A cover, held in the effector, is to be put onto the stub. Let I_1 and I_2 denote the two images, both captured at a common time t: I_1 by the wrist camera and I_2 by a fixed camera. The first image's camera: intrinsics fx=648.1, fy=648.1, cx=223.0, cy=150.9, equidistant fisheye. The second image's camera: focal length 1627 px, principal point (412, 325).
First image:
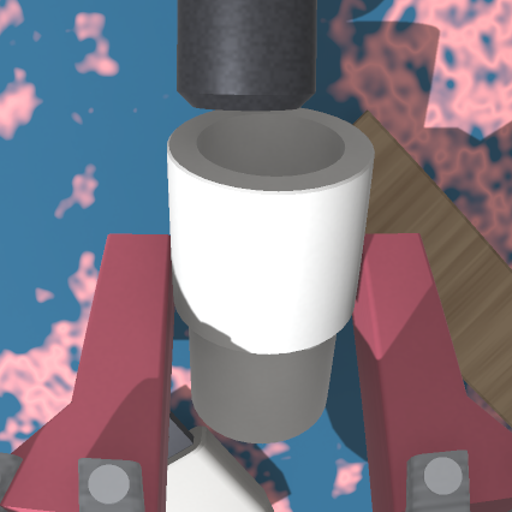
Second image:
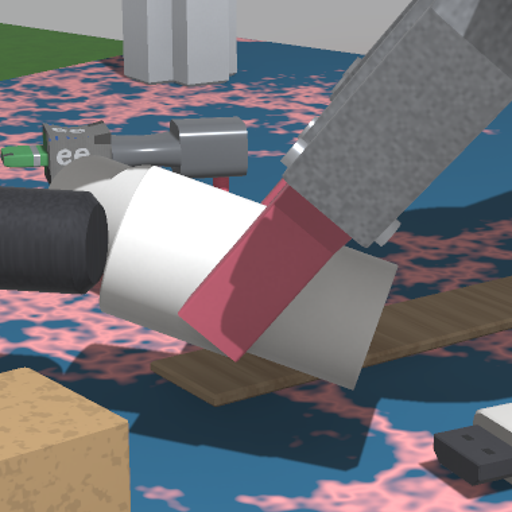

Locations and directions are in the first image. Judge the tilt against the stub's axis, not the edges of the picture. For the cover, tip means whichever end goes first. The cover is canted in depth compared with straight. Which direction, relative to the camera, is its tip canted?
Toward the camera

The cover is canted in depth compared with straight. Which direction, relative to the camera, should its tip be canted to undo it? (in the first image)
Away from the camera

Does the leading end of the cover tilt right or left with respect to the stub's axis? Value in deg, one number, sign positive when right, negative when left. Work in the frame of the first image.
0.6

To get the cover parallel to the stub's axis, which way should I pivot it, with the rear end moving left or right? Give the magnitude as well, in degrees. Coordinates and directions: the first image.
right, 0.6°

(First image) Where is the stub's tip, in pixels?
(245, 106)

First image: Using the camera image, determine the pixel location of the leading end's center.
(270, 141)

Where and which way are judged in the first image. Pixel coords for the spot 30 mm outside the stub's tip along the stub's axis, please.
(242, 326)

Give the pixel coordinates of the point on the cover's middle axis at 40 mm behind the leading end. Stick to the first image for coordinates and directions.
(260, 368)

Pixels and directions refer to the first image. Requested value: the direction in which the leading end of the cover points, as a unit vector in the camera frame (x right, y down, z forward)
[0.00, -0.90, -0.43]

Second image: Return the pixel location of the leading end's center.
(127, 238)

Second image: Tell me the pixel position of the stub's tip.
(97, 243)

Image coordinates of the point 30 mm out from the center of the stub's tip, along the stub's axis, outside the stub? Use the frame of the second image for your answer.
(271, 254)

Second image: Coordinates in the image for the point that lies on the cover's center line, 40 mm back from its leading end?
(347, 317)

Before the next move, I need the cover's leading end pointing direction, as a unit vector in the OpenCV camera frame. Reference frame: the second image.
[-0.94, -0.34, -0.02]

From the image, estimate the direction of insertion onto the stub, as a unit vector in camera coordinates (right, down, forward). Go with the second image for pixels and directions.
[-0.99, -0.06, 0.09]

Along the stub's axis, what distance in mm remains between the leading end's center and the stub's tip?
4.5 mm

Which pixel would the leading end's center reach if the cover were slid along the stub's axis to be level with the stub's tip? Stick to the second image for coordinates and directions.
(102, 237)

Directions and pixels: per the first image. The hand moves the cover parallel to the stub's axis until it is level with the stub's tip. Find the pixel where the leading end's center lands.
(271, 107)

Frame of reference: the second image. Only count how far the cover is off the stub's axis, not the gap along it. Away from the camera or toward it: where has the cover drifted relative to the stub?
Away from it
